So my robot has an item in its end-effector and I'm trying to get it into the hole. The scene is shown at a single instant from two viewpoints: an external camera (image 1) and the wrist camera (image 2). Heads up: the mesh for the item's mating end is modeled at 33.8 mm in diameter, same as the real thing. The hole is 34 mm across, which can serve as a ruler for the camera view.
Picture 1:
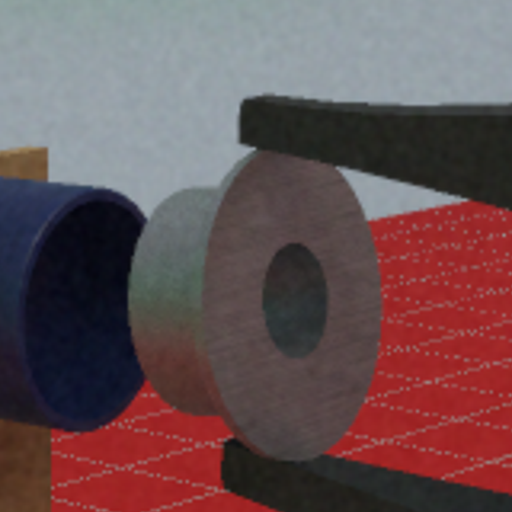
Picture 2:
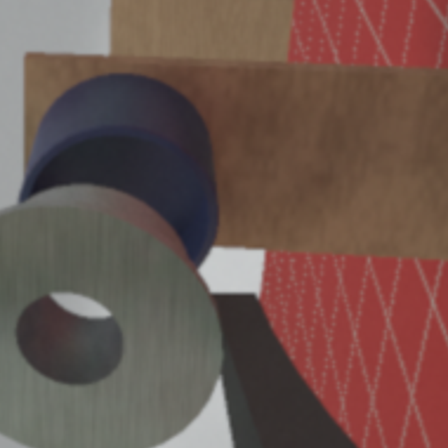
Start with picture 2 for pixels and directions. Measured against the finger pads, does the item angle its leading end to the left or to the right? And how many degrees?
right, 11°
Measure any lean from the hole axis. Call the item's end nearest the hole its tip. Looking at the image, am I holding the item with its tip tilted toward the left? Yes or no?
No
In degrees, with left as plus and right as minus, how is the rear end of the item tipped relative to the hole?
+6°
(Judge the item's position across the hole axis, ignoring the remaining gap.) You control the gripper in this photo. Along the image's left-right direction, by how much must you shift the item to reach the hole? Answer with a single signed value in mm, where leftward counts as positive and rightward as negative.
-3.7 mm
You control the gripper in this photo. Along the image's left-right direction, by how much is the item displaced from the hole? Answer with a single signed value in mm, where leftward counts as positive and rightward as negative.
+3.7 mm
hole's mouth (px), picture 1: [94, 309]
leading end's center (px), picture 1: [198, 300]
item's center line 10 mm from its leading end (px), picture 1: [251, 300]
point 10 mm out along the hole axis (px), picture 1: [144, 317]
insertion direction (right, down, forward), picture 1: [-0.77, 0.04, 0.64]
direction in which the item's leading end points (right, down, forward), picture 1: [-0.76, 0.15, 0.63]
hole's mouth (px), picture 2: [117, 218]
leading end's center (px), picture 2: [90, 275]
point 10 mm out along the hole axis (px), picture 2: [114, 246]
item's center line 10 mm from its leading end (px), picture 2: [79, 309]
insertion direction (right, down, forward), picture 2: [0.09, -0.39, 0.91]
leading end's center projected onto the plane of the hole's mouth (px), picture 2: [97, 216]
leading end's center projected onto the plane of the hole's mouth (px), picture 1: [94, 286]
